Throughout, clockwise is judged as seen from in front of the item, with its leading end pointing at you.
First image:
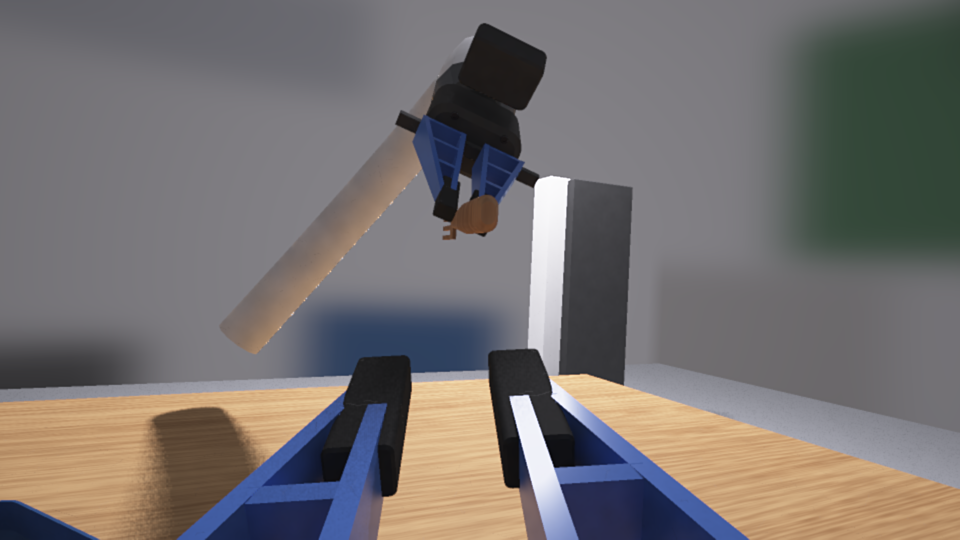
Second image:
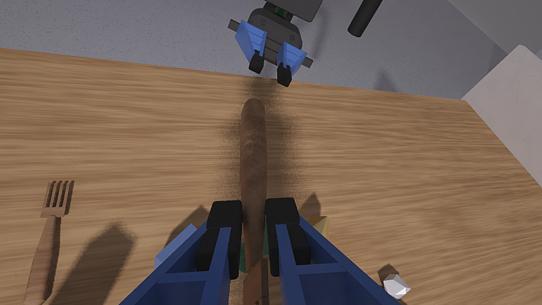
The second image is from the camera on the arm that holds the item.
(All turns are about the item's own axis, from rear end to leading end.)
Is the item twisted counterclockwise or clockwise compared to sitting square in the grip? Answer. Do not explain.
Counterclockwise
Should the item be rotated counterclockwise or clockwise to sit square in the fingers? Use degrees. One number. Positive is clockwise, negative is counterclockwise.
19
